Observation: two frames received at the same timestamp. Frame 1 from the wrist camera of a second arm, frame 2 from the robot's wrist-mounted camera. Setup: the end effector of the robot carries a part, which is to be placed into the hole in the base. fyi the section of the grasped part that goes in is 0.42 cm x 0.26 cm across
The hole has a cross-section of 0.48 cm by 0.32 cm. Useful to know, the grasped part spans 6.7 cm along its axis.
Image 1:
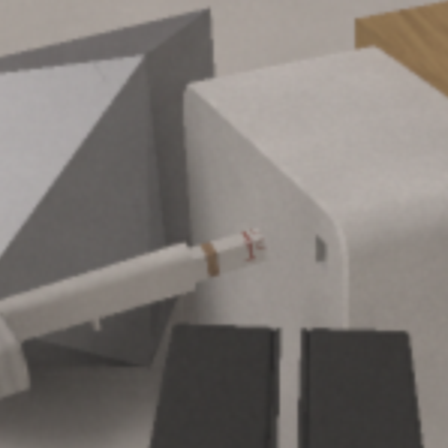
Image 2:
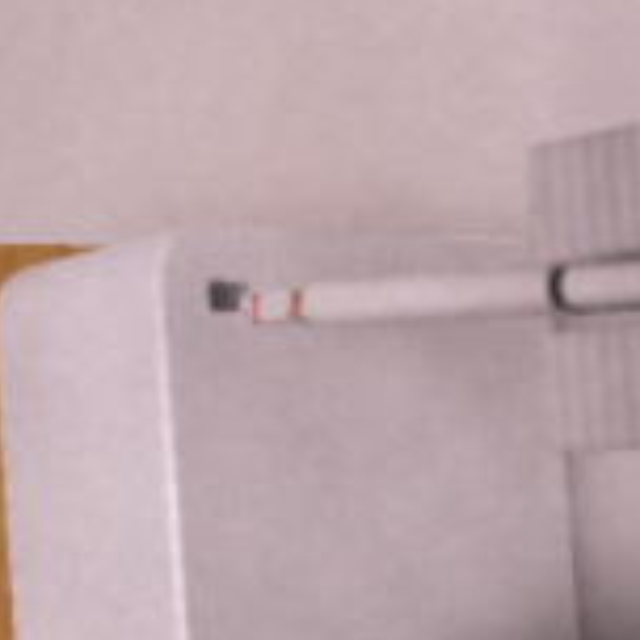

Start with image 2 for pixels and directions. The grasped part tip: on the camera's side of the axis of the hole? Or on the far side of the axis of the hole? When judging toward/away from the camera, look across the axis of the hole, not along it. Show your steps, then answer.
Image 2: tip at [256, 310], hole at [229, 296]
Image 1: tip at [262, 244], hole at [321, 253]
Let g be the gap along the axis, d the offset away from image 2's camera, and s the offset downward in image 2
s ≈ 1.9 mm
In image 2 it looks 2.2 mm out along the axis: 0.56 g + 0.83 d - 0.01 s = 2.2
In image 1 it looks 7.9 mm out along the axis: 0.92 g + 0.16 d + 0.35 s = 7.9
Solving: g = 8.4 mm, d = -3.0 mm
Final answer: camera's side
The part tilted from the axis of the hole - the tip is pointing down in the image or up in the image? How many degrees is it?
4° up
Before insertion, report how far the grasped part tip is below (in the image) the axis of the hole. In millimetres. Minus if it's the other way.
1.9
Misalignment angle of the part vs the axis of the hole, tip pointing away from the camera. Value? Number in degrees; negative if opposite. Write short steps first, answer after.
If it were straight, the part would be seen about 35° from end-on
It's seen about 40° from end-on
Its rear end leans 40 - 35 = 5° away from the camera, so its tip points towards the camera
Final answer: -5
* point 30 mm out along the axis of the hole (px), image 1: [127, 302]
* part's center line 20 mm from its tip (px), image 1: [130, 284]
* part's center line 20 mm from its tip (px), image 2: [402, 301]
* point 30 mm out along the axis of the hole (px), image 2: [418, 260]
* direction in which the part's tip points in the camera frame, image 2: [-0.82, 0.03, 0.58]
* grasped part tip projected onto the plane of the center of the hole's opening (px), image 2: [209, 319]
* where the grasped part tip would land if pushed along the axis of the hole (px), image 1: [313, 231]
